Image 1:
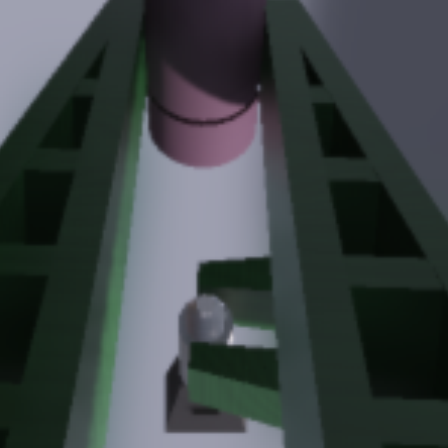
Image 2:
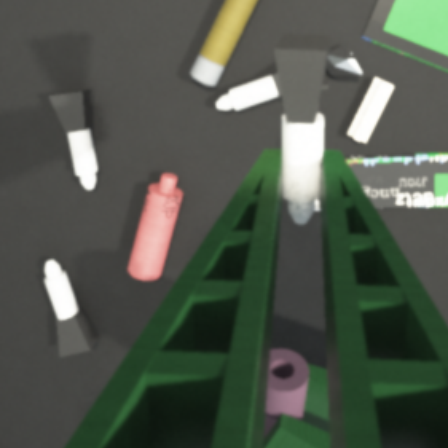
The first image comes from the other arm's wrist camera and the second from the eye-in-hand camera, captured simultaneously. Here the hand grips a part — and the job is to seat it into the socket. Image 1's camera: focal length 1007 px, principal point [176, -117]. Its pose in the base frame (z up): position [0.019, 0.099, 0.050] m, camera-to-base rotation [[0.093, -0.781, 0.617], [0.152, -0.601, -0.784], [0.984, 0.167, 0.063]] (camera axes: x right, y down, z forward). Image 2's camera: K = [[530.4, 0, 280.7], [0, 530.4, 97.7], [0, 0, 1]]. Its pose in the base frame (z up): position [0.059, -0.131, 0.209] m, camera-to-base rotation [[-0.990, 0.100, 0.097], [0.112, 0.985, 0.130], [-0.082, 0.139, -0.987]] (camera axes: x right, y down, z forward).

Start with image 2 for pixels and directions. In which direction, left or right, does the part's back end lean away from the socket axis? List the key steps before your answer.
Leading end at [300, 220]
30 mm back along its center line: [303, 111]
If it were straight, that would be at [315, 112]
The difference has a component of 11.9 px left
At about 4.17 px/mm, that's 11.9 / 4.17 = 2.9 mm
Its back end leans asin(2.9 / 30) = 6° that way, so its leading end points right
Answer: left
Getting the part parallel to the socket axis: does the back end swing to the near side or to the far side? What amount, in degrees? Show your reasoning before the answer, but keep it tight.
Leading end at [300, 220]
30 mm back along its center line: [303, 111]
If it were straight, that would be at [315, 112]
The difference has a component of 0.5 px to the near side
At about 1.39 px/mm, that's 0.5 / 1.39 = 0.4 mm
Its back end leans asin(0.4 / 30) = 1° that way, so its leading end points to the far side
Answer: 1° to the far side
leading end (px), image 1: [205, 304]
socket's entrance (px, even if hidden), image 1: [202, 122]
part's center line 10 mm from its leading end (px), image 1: [205, 328]
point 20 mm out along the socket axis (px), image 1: [200, 204]
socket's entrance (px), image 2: [282, 369]
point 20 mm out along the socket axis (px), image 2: [289, 312]
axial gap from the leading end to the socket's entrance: 50.2 mm
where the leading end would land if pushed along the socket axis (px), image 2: [281, 372]
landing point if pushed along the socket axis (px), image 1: [211, 120]
